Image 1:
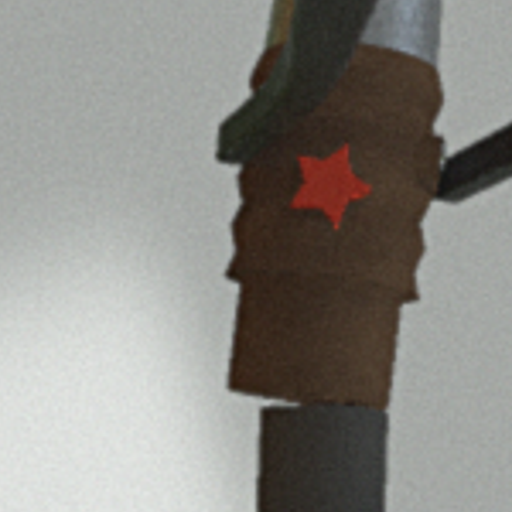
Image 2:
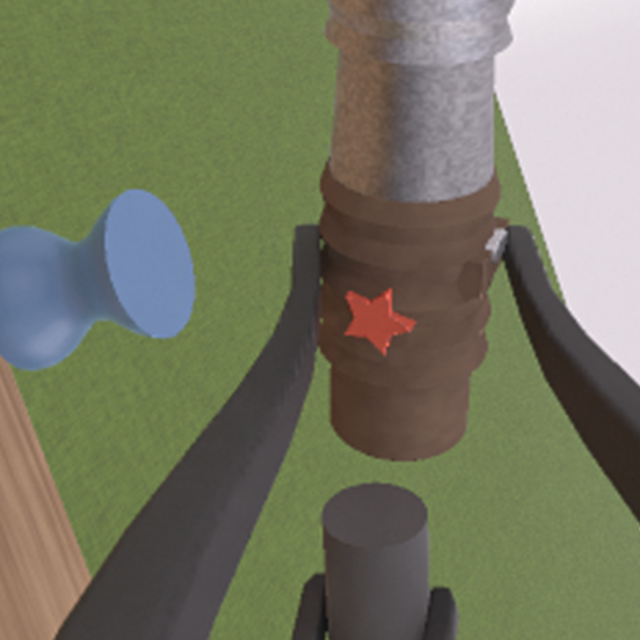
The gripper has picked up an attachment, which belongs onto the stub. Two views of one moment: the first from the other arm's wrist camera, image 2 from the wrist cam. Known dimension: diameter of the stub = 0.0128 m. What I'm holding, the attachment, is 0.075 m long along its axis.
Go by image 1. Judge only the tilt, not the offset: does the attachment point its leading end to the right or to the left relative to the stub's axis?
left

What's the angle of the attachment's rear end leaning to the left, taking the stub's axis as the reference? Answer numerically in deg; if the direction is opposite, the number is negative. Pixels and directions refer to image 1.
-5.0

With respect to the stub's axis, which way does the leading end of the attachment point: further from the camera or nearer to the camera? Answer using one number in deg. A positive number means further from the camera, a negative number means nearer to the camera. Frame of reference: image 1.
3.0

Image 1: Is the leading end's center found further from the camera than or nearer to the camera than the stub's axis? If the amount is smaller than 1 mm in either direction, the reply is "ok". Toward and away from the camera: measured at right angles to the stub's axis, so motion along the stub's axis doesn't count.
further

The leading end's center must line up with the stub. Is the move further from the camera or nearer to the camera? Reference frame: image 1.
nearer
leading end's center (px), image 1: [306, 400]
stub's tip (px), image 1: [324, 411]
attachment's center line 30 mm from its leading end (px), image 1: [341, 131]
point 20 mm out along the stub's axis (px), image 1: [331, 213]
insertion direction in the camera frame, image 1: [-0.04, 1.00, -0.08]
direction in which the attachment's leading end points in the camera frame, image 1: [-0.13, 0.99, -0.02]
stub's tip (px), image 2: [374, 514]
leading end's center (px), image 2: [397, 419]
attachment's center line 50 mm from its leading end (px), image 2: [416, 63]
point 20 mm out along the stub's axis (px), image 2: [368, 368]
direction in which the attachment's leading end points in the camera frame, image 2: [-0.01, 0.91, 0.42]
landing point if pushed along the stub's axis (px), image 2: [398, 438]
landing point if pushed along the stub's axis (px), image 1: [305, 426]

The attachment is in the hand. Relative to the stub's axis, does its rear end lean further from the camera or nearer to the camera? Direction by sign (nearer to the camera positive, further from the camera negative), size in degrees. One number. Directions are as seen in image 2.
4.5

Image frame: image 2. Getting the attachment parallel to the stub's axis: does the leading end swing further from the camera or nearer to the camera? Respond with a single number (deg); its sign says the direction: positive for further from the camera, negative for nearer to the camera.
-4.5
